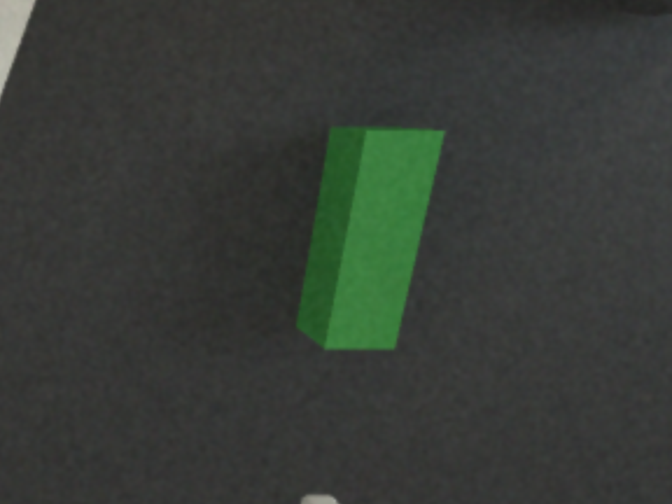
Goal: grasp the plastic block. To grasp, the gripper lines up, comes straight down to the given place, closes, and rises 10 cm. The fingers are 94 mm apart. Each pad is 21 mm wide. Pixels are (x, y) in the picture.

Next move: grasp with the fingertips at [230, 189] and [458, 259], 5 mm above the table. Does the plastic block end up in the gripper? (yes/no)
yes
